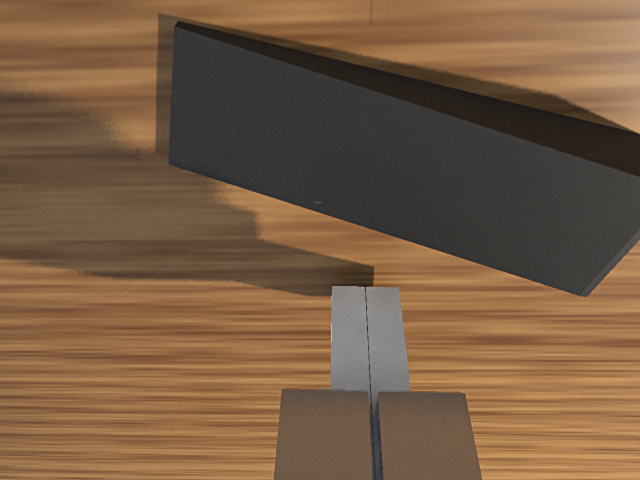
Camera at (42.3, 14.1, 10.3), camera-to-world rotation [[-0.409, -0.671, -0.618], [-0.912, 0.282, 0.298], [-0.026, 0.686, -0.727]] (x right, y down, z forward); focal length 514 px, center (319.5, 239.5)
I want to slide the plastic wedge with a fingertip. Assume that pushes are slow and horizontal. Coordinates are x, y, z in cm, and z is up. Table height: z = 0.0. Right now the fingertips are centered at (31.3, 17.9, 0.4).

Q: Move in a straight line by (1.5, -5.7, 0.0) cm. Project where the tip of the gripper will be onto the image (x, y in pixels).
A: (560, 203)

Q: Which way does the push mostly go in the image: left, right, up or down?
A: right

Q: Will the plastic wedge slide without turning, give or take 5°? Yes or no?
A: No

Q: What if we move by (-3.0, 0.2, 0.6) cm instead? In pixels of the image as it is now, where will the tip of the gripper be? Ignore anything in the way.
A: (390, 369)

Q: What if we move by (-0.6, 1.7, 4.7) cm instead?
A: (315, 477)

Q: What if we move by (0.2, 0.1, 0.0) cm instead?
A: (358, 293)

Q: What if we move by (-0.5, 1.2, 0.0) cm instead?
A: (333, 316)

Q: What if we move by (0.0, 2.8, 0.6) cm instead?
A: (276, 335)
